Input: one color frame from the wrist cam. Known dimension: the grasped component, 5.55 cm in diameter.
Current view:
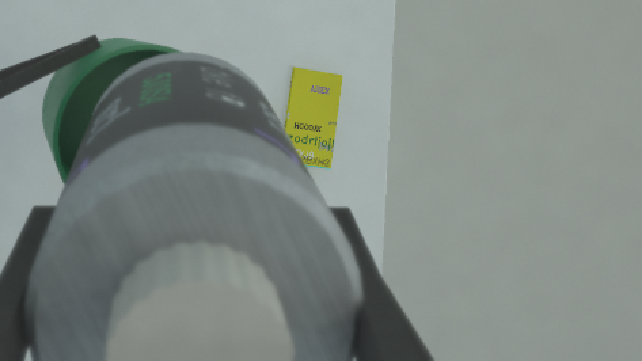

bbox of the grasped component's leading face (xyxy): [94, 57, 271, 228]
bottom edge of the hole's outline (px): (146, 222)
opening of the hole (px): (146, 136)
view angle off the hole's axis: 15°
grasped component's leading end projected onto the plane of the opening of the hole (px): (161, 128)
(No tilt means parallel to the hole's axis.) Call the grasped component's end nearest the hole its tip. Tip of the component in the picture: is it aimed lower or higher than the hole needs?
higher
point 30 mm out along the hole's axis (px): (167, 153)
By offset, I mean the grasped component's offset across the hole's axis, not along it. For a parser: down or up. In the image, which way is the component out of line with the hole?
up
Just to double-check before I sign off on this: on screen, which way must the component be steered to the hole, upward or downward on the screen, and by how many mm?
Downward, 2.3 mm
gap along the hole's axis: 29.8 mm
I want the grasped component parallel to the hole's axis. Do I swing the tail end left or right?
right
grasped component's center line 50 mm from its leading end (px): (188, 215)
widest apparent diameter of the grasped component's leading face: 177 px
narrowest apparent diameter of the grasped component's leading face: 170 px
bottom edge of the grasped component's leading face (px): (183, 228)
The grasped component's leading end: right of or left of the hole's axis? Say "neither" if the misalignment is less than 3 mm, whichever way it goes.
right
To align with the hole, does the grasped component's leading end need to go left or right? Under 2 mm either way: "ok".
left
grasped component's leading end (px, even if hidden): (183, 144)
